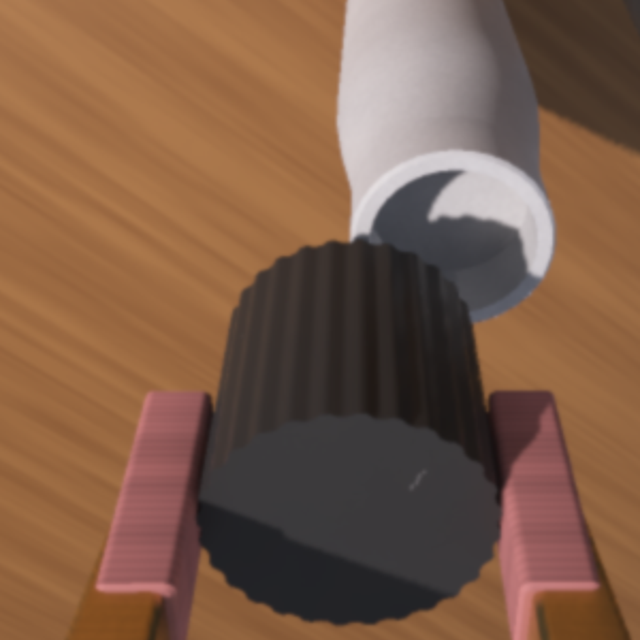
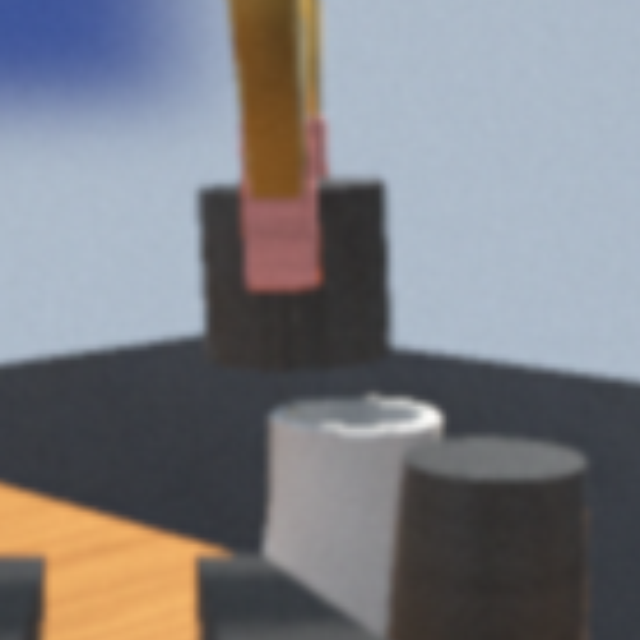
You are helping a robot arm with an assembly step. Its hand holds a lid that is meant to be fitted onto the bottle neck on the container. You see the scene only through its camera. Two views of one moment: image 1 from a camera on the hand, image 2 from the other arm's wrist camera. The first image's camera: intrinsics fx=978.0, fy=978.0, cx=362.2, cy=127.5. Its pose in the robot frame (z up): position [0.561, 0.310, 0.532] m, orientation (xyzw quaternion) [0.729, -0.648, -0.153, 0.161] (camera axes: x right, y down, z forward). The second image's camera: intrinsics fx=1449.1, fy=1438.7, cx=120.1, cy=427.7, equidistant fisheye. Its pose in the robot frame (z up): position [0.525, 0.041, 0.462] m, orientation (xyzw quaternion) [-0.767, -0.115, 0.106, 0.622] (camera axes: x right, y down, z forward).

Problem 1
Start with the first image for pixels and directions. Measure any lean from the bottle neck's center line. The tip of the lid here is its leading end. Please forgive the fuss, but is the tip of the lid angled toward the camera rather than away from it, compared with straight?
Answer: Yes

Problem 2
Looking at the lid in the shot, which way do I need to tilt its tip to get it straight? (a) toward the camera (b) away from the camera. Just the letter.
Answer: b

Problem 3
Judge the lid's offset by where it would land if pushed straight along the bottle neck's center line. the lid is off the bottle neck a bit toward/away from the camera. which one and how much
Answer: away, 10 mm

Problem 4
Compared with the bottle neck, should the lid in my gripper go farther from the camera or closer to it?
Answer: It should go closer to the camera.

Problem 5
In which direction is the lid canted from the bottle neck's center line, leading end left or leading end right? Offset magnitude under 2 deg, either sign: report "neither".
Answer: neither

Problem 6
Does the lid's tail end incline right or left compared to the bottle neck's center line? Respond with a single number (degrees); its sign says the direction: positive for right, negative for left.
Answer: 1
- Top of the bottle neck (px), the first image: [453, 244]
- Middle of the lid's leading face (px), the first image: [351, 340]
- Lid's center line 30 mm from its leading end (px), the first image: [349, 513]
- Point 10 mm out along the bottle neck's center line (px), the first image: [458, 284]
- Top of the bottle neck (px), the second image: [355, 413]
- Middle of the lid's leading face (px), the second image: [299, 354]
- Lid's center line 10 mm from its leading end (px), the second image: [297, 301]
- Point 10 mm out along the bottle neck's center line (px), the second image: [356, 357]
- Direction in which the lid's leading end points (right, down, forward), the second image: [0.07, 0.97, 0.21]
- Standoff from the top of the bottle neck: 8 mm
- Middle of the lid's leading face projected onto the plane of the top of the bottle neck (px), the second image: [299, 397]
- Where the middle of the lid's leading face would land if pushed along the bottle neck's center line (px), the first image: [352, 306]

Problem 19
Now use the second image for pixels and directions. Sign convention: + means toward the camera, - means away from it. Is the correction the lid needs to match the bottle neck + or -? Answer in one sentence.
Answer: The correction is +.
